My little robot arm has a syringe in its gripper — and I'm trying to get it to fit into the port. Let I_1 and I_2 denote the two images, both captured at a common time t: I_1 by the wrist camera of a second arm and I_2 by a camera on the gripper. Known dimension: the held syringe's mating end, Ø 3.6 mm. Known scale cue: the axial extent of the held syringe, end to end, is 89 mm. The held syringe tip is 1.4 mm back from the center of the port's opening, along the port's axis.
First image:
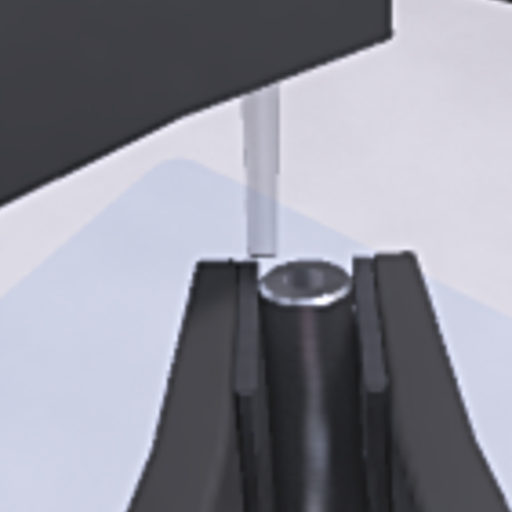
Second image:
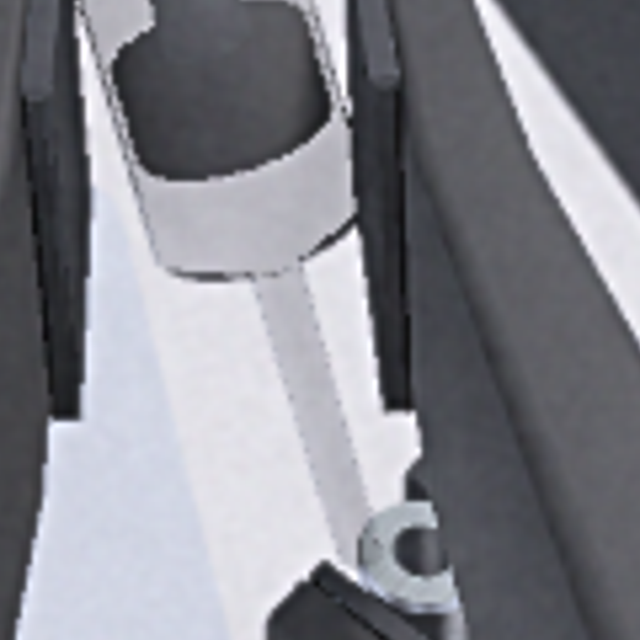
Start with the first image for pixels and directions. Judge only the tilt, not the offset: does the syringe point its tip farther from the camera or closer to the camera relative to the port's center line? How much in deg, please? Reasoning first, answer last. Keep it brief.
If it were straight, the syringe would be seen about 65° from end-on
It's seen about 84° from end-on
Its back end leans 84 - 65 = 19° farther from the camera, so its tip points closer to the camera
Final answer: 19° closer

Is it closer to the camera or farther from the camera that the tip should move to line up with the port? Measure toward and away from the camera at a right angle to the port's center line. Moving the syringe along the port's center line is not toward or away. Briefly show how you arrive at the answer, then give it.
The first image: tip at (262, 255), port at (305, 278)
The second image: tip at (360, 554), port at (422, 551)
Let g be the gap along the axis, d the offset away from the first image's camera, and s the offset to the right in the first image
s ≈ -3.8 mm
In the first image it looks 2.2 mm out along the axis: 0.9 g + 0.44 d + 0.01 s = 2.2
In the second image it looks -4.1 mm across the axis (right is positive): -0.82 d + 0.57 s = -4.1
Solving: g = 1.3 mm, d = 2.4 mm
Final answer: Closer

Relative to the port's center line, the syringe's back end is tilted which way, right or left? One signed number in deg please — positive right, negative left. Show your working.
Tip at (262, 255)
10 mm back along its center line: (260, 146)
If it were straight, that would be at (255, 153)
The difference has a component of 5.0 px right
At about 10.66 px/mm, that's 5.0 / 10.66 = 0.5 mm
Its back end leans asin(0.5 / 10) = 3° that way, so its tip points left
Final answer: 3

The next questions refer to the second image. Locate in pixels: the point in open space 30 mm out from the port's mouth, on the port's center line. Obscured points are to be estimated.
(408, 171)

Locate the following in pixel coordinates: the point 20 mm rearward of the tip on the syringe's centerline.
(274, 264)

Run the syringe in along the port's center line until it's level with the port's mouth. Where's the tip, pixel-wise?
(360, 571)

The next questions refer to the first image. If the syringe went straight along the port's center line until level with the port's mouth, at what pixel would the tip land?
(263, 269)

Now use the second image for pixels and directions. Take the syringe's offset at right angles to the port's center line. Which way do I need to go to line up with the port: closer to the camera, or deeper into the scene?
Deeper into the scene.

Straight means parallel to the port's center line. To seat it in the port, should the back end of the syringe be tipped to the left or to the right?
right

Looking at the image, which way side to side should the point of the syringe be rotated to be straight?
Left
